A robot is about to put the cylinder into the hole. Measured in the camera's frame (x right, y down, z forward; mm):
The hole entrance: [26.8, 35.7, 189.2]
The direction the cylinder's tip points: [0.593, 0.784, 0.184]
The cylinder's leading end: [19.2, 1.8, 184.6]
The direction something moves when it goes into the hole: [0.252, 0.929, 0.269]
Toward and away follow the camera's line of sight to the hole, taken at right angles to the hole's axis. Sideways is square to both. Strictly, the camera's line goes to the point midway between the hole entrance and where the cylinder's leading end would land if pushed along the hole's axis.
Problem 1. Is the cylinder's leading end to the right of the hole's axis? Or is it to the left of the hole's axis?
right

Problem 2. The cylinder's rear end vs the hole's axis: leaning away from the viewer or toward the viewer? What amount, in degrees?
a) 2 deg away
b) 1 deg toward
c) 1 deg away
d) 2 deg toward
a

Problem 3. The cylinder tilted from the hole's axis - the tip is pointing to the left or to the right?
right

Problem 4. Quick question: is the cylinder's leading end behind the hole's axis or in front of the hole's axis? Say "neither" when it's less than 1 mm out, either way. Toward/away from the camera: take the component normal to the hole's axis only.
behind
